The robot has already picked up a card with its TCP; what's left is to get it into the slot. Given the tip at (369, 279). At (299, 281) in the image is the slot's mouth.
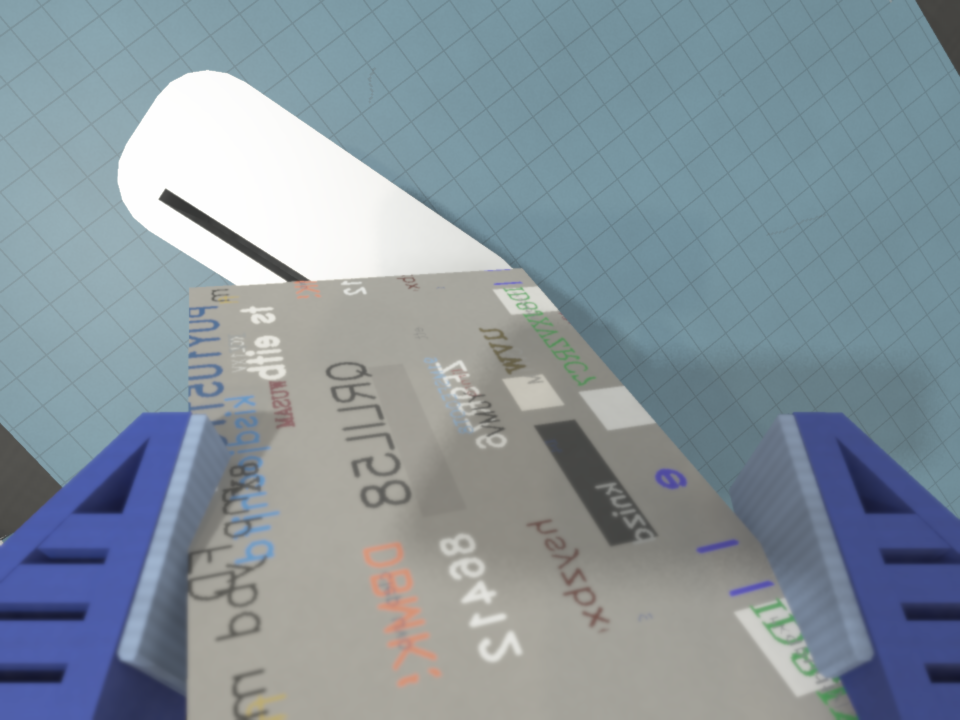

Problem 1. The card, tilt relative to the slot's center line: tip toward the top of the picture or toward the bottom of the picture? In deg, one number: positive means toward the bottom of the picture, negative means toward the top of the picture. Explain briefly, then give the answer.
Tip at (369, 279)
50 mm back along its center line: (467, 495)
If it were straight, that would be at (361, 263)
The difference has a component of 242.8 px toward the bottom of the picture
At about 10.24 px/mm, that's 242.8 / 10.24 = 23.7 mm
Its back end leans asin(23.7 / 50) = 28° that way, so its tip points toward the top of the picture
=> -28

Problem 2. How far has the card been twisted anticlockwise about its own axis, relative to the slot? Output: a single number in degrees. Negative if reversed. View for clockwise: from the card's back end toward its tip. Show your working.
Across its tip, its midline runs from (199, 289) to (514, 270)
Matched to the slot, that would run from (221, 195) to (481, 342)
So it's rolled about 34° anticlockwise
=> +34

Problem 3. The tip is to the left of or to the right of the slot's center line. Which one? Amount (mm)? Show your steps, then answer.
Tip at (369, 279), slot at (299, 281)
Gap along the axis ≈ 15.6 mm
Pushed straight in, it lands at (370, 281)
Its miss has a component of 70.5 px to the right
Scale that way ≈ 5.55 px/mm
Offset = 70.5 / 5.55 = 12.7 mm
=> 12.7 mm right

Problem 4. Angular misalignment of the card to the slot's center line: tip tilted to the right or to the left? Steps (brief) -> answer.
Tip at (369, 279)
50 mm back along its center line: (467, 495)
If it were straight, that would be at (361, 263)
The difference has a component of 107.8 px to the right
At about 10.36 px/mm, that's 107.8 / 10.36 = 10.4 mm
Its back end leans asin(10.4 / 50) = 12° that way, so its tip points to the left
=> Left

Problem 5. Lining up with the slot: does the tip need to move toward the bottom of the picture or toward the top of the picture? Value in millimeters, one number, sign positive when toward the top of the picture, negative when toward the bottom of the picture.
-0.1
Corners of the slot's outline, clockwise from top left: (165, 187), (431, 357), (424, 368), (157, 199)
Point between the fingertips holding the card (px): (491, 453)
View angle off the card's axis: 29 deg
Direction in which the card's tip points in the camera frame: [-0.33, -0.55, 0.77]
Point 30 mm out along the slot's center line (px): (274, 276)
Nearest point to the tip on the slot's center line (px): (288, 279)
